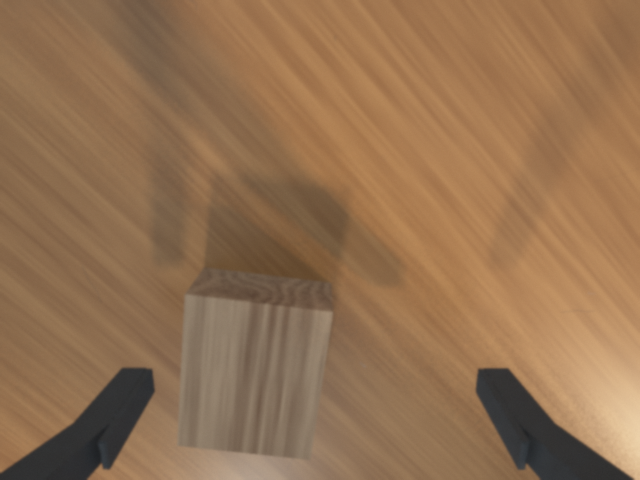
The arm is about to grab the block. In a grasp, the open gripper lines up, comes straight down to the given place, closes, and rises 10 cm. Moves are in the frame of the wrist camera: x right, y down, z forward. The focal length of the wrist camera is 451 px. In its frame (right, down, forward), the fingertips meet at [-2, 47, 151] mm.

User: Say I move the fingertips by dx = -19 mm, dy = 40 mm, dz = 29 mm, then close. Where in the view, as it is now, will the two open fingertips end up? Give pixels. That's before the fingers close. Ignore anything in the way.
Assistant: [134, 457] and [404, 457]

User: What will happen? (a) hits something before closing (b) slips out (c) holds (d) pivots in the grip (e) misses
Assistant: e

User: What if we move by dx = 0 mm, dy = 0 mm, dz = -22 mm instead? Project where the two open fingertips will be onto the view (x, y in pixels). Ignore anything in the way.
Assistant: [126, 402] and [502, 403]

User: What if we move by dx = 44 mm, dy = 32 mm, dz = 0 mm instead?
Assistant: [286, 473] and [607, 473]

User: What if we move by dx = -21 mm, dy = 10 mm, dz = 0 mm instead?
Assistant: [92, 409] and [414, 409]

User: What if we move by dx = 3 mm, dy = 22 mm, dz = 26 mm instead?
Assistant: [185, 415] and [460, 415]

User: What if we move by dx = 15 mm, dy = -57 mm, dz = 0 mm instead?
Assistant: [198, 210] and [520, 211]
